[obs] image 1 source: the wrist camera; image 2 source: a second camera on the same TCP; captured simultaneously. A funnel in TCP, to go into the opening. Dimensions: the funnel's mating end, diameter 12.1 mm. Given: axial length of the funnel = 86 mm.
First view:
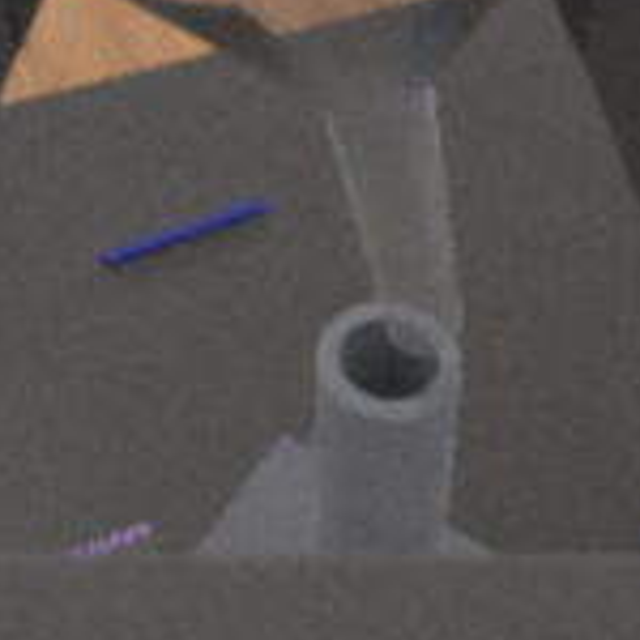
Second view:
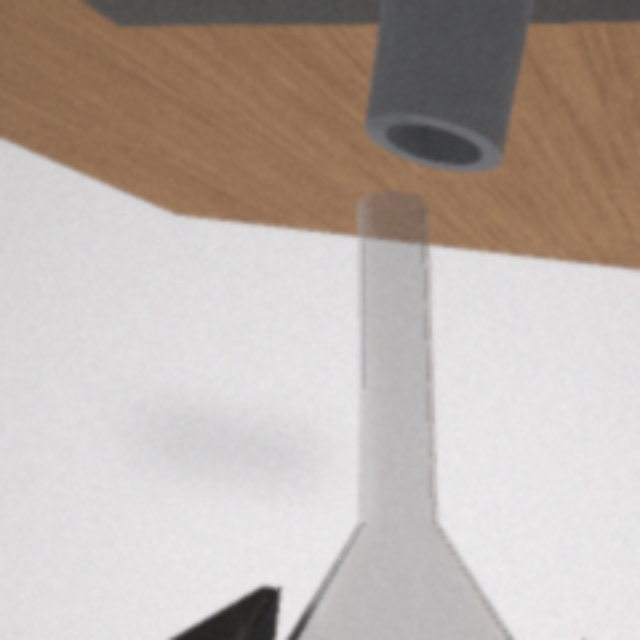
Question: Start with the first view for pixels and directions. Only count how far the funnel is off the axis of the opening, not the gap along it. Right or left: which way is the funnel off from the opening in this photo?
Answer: It's off to the right.

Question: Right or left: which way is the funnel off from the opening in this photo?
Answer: It's off to the right.

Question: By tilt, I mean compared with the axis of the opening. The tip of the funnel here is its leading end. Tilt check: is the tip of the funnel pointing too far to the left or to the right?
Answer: right

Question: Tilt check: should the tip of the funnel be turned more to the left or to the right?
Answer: left

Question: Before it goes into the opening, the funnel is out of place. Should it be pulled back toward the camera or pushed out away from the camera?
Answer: Pushed out

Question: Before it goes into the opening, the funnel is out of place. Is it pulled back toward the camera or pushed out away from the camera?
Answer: Pulled back

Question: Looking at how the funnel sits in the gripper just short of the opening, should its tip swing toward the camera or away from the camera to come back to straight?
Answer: Its tip should swing 10° toward the camera.

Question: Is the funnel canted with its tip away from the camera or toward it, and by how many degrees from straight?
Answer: Tip away from the camera, 10°
